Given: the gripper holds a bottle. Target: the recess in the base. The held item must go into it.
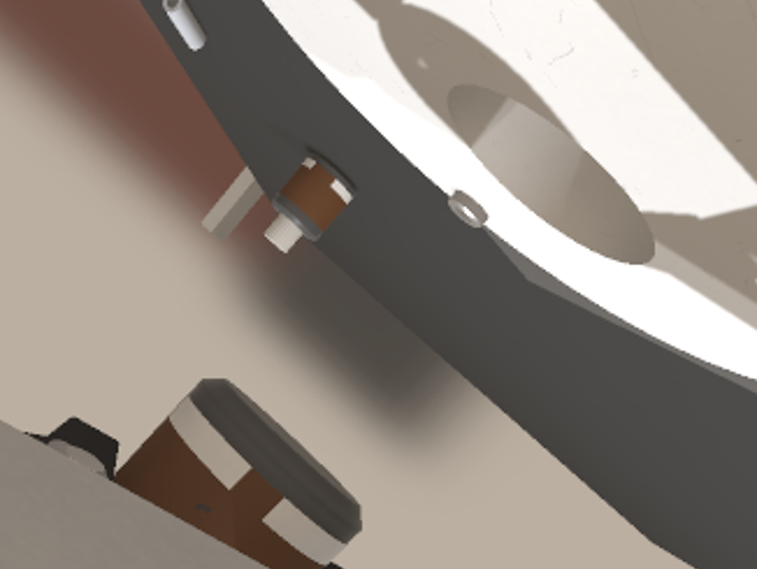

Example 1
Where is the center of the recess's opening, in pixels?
(545, 178)
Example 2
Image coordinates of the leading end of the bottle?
(292, 441)
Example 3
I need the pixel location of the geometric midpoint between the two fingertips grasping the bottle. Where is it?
(177, 552)
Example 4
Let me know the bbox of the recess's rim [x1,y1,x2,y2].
[447, 84, 654, 264]
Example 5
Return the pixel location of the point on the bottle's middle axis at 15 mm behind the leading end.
(212, 524)
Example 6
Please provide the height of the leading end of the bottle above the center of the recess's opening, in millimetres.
42 mm
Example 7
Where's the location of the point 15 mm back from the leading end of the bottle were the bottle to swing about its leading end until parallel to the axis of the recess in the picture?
(215, 524)
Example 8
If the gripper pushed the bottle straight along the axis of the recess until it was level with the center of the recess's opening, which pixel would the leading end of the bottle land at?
(547, 168)
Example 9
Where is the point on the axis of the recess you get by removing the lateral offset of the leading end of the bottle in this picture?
(298, 442)
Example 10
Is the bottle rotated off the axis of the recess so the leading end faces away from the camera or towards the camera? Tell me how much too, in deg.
away, 5°
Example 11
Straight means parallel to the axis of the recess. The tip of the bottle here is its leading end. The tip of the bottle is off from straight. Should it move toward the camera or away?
toward
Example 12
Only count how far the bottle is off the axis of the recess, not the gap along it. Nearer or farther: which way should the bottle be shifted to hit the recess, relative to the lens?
Farther
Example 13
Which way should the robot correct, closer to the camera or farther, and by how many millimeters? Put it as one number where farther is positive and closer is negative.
+3 mm
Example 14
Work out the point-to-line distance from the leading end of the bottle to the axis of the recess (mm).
3 mm
